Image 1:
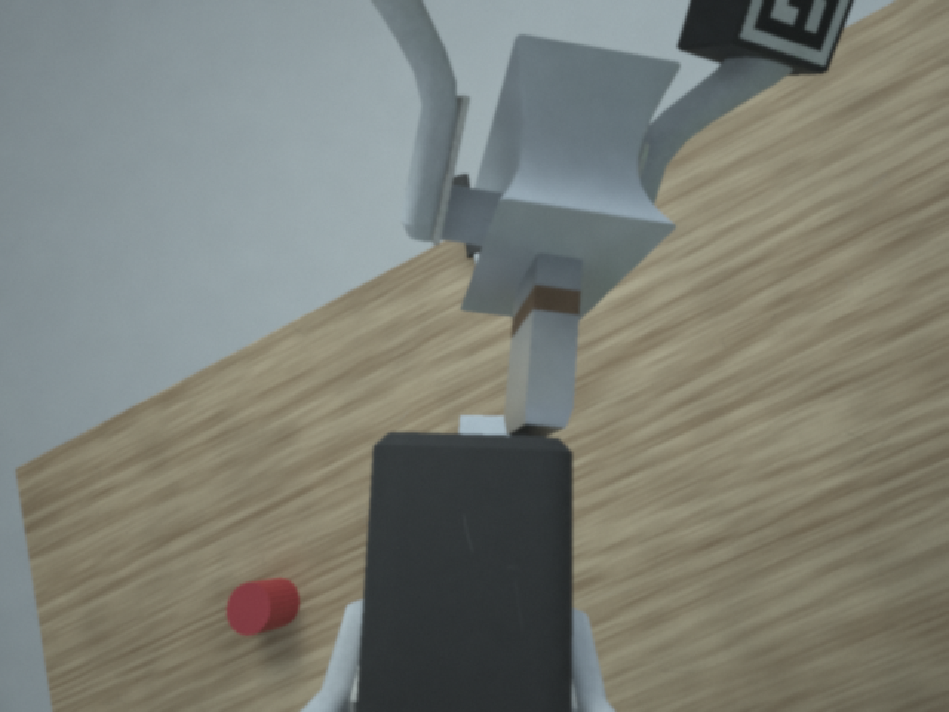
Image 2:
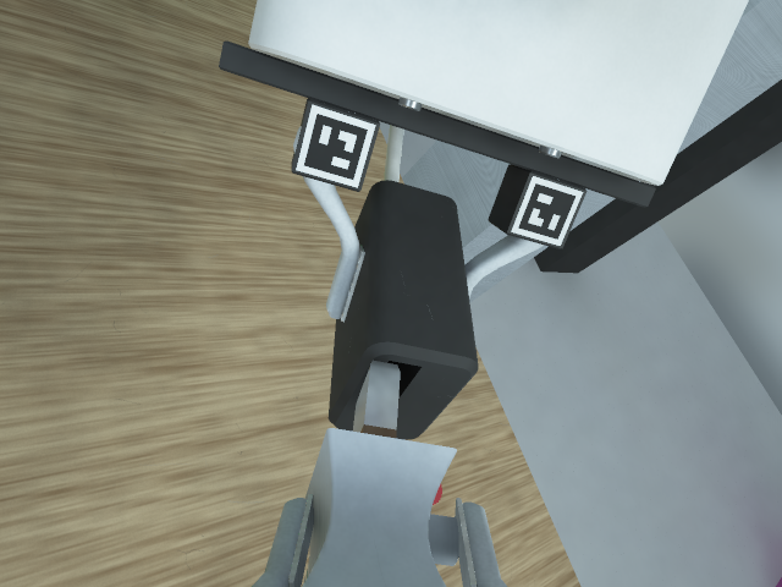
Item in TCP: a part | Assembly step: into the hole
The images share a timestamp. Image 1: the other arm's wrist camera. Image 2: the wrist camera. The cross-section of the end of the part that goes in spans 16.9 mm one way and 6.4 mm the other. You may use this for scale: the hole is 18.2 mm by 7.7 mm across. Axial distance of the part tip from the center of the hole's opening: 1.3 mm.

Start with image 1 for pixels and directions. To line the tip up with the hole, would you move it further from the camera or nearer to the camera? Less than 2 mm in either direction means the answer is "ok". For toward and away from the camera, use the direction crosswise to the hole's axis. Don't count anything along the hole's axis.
further
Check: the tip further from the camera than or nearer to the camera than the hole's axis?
nearer
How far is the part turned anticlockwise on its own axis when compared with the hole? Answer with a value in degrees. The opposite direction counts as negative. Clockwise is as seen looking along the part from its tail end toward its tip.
7
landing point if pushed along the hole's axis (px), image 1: x=534, y=440
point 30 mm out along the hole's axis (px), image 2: x=392, y=519
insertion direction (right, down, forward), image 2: [-0.01, -0.76, 0.65]
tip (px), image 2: x=378, y=379
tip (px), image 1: x=534, y=431
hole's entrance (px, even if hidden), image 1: x=502, y=441
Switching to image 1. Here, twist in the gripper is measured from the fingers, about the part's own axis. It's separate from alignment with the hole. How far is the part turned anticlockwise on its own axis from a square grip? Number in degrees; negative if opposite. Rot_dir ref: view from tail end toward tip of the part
-12
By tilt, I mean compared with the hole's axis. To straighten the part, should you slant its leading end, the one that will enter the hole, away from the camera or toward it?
away
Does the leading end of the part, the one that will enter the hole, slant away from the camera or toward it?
toward
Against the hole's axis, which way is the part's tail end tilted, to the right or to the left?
right
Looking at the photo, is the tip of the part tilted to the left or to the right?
To the left.
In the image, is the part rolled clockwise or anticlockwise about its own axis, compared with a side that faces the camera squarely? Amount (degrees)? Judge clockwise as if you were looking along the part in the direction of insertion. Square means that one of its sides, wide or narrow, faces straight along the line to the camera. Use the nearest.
12 deg anticlockwise
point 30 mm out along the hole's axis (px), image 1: x=507, y=248
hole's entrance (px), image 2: x=391, y=384
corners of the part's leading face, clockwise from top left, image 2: x=372, y=360, x=397, y=364, x=383, y=396, x=360, y=392
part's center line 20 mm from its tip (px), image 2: x=369, y=467
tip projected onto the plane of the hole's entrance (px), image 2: x=378, y=374
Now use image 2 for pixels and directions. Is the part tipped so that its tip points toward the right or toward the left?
Its tip points toward the right.
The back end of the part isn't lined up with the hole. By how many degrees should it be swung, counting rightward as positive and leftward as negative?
+4°
